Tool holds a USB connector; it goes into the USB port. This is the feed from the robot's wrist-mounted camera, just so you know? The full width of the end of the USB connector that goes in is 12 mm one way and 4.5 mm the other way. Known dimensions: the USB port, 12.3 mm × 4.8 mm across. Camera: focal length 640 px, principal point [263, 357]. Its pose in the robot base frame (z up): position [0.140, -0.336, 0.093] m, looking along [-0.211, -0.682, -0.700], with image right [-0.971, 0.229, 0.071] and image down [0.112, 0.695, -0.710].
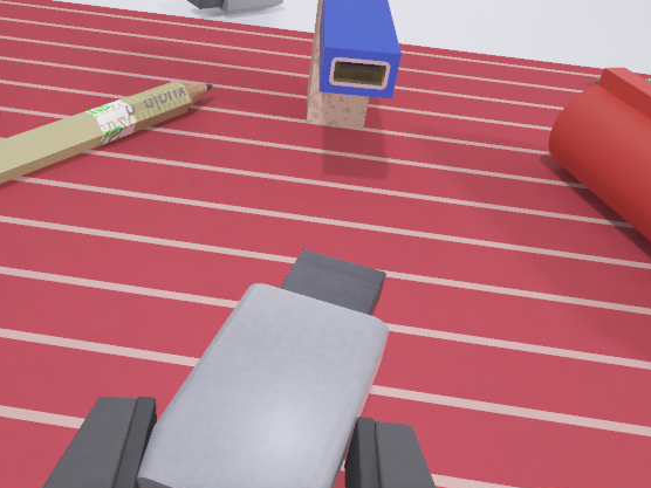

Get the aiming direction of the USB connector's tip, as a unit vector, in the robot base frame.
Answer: [-0.57, -0.82, 0.00]
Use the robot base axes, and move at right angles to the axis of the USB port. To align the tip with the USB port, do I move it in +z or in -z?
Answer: -z
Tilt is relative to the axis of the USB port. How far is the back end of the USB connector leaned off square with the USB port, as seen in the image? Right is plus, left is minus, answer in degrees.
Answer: -17°
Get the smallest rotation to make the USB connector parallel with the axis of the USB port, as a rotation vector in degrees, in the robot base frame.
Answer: [0, 0, 18]
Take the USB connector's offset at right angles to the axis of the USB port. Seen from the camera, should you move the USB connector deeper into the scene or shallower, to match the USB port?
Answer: Deeper
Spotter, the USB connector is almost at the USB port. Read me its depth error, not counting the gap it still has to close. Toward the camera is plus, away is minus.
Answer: +6.0 mm
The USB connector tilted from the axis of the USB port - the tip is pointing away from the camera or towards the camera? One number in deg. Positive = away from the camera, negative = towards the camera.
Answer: 5
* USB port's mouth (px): [359, 73]
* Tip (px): [341, 272]
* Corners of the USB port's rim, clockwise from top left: [335, 60], [386, 65], [382, 86], [332, 81]
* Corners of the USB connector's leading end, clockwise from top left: [303, 247], [387, 271], [380, 297], [299, 274]
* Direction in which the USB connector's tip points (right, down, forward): [0.36, -0.63, 0.68]
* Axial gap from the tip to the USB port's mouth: 86.7 mm
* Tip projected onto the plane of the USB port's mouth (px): [333, 51]
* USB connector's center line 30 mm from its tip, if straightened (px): [348, 443]
